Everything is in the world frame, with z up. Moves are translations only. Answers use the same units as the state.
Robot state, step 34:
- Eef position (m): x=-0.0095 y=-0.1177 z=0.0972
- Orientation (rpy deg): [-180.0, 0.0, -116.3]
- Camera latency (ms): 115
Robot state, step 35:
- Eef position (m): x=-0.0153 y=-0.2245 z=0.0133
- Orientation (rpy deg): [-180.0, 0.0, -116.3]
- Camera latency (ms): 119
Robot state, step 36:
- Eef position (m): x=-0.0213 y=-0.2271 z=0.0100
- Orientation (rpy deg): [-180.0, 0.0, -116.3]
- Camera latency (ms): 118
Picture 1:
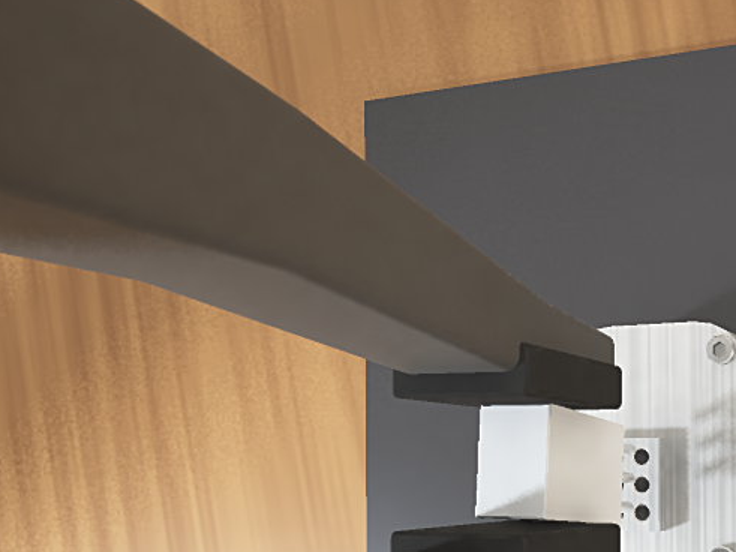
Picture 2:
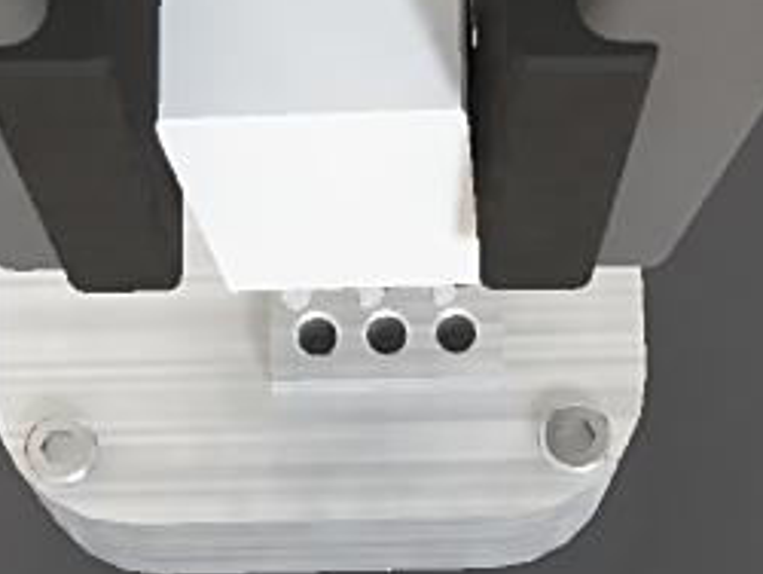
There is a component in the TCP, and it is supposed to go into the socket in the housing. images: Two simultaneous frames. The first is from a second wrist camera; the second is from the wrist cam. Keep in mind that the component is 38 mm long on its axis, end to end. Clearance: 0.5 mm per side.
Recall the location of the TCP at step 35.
x=-0.0153 y=-0.2245 z=0.0133
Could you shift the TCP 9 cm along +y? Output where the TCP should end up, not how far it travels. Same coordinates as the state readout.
x=-0.0213 y=-0.1371 z=0.0100
